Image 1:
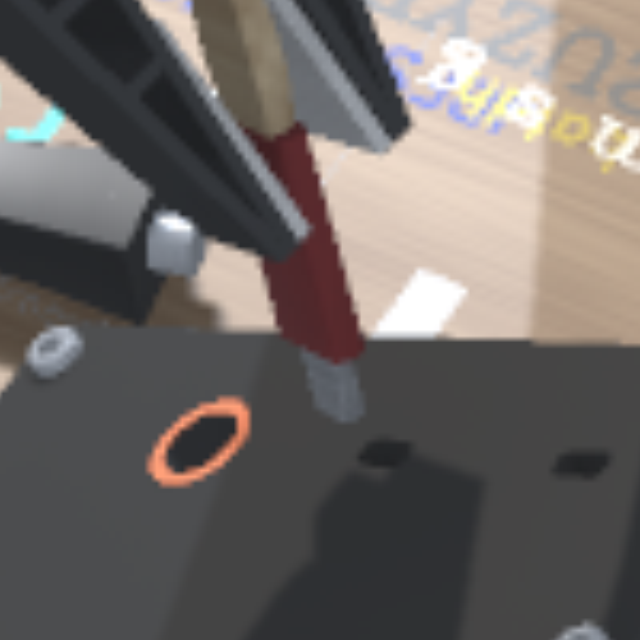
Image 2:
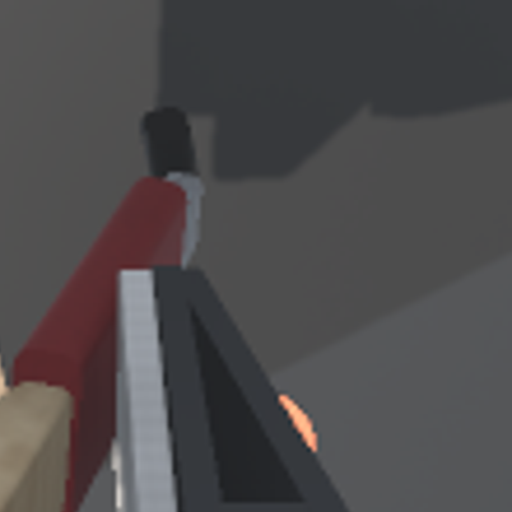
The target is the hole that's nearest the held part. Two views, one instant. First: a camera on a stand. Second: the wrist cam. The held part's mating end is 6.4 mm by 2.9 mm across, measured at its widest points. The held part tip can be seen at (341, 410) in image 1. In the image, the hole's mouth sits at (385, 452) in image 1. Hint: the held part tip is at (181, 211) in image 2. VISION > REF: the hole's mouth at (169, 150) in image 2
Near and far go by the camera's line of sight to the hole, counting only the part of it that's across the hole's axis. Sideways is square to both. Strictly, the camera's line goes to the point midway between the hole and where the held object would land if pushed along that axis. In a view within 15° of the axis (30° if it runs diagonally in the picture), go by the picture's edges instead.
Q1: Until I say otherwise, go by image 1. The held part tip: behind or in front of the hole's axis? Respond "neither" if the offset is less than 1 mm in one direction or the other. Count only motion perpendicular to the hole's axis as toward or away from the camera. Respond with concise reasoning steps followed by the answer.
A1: Image 1: leading end at (341, 410), hole at (385, 452)
Image 2: leading end at (181, 211), hole at (169, 150)
Let g be the gap along the axis, d the offset away from image 1's camera, and s the offset to the right in image 1
s ≈ -1.0 mm
In image 1 it looks 6.3 mm out along the axis: 0.85 g + 0.53 d = 6.3
In image 2 it looks 4.6 mm out along the axis: 0.47 g + 0.78 d - 0.42 s = 4.6
Solving: g = 6.5 mm, d = 1.4 mm
Answer: behind
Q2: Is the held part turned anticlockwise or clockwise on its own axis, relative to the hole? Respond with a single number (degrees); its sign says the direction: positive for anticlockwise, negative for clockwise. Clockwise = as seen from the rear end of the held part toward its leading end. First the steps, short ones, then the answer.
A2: Across its leading end, its midline runs from (330, 416) to (352, 404)
Matched to the hole, that would run from (333, 417) to (350, 403)
So it's rolled about 16° clockwise
Answer: -16
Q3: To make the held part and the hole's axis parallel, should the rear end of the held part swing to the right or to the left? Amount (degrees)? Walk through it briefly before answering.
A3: Leading end at (341, 410)
30 mm back along its center line: (272, 161)
If it were straight, that would be at (192, 206)
The difference has a component of 91.8 px to the right
At about 9.79 px/mm, that's 91.8 / 9.79 = 9.4 mm
Its rear end leans asin(9.4 / 30) = 18° that way, so its leading end points to the left
Answer: left, 18°
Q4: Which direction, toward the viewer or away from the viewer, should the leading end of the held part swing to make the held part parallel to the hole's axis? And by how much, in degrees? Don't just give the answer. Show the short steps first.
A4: If it were straight, the held part would be seen about 59° from end-on
It's seen about 61° from end-on
Its rear end leans 61 - 59 = 2° away from the viewer, so its leading end points toward the viewer
Answer: away, 2°
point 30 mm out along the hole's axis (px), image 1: (238, 251)
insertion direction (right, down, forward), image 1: [0.45, 0.65, 0.62]
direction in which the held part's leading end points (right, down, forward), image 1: [0.18, 0.81, 0.56]
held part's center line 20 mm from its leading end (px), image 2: (109, 331)
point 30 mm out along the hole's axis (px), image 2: (199, 371)
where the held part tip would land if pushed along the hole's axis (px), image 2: (175, 169)
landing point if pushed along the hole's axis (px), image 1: (373, 452)
